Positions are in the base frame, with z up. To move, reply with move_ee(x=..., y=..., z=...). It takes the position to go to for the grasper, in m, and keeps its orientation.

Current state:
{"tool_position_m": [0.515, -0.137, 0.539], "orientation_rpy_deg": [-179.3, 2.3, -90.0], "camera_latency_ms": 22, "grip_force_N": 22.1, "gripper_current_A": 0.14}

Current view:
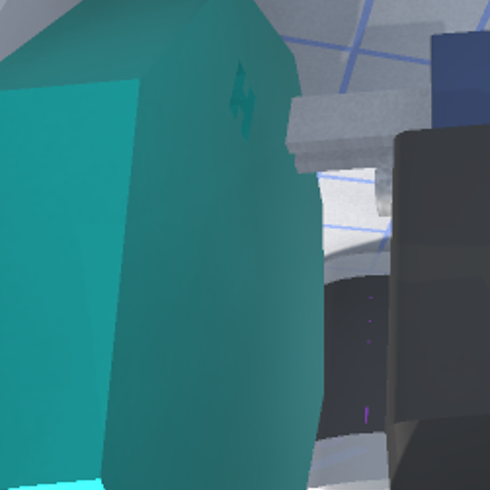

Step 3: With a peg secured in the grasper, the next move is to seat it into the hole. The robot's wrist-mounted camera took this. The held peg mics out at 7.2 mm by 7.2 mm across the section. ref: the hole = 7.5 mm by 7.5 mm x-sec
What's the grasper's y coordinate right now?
-0.137 m

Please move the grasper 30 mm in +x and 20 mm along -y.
move_ee(x=0.545, y=-0.157, z=0.539)
